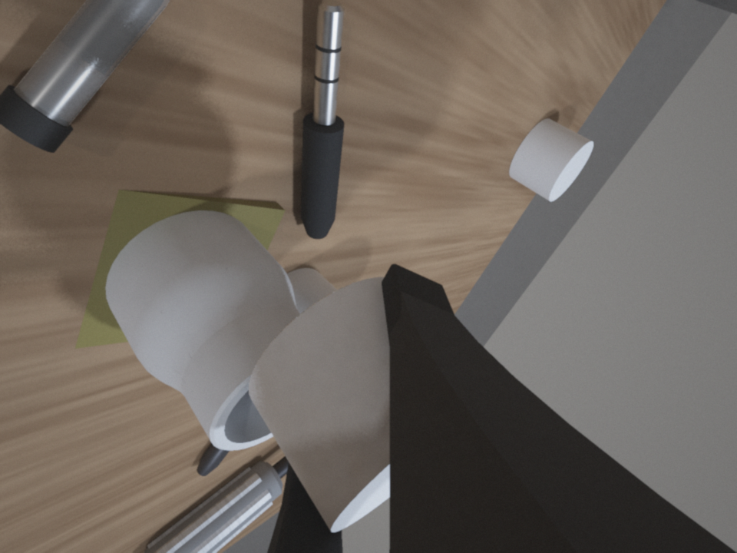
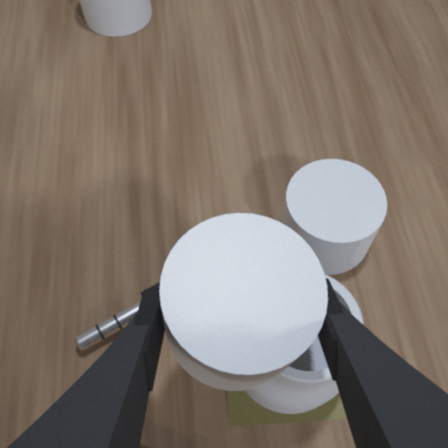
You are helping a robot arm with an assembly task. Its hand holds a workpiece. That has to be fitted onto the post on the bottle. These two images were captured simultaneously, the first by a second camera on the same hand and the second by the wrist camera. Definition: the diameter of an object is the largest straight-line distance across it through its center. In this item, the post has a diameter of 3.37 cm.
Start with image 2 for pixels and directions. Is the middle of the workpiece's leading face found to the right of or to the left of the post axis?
left

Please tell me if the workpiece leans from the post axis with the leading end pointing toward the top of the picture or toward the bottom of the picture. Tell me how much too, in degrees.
0°

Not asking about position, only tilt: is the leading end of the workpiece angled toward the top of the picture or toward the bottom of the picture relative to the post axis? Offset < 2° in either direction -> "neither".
neither

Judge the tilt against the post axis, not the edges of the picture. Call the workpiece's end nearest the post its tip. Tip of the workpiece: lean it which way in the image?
Right

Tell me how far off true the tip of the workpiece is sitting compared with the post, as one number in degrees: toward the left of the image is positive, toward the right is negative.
4°

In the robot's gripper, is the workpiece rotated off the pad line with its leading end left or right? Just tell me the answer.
left

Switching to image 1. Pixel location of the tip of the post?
(279, 400)

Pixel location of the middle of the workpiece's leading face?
(332, 344)

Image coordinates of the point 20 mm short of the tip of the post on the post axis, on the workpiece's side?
(329, 469)

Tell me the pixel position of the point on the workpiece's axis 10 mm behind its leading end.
(359, 380)

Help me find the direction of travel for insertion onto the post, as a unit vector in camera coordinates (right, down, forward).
[-0.63, -0.60, 0.49]

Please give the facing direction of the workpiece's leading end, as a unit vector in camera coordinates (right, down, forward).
[-0.60, -0.66, 0.46]

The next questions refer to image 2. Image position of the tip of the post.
(306, 323)

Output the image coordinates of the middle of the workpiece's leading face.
(234, 319)

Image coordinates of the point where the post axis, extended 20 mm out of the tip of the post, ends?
(318, 304)

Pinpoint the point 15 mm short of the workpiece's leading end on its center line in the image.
(239, 305)

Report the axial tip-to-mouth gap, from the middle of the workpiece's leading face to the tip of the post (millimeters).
4 mm

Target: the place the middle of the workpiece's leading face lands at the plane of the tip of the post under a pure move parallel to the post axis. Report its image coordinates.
(233, 323)

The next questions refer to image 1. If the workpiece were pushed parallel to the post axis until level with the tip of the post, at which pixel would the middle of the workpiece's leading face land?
(321, 332)
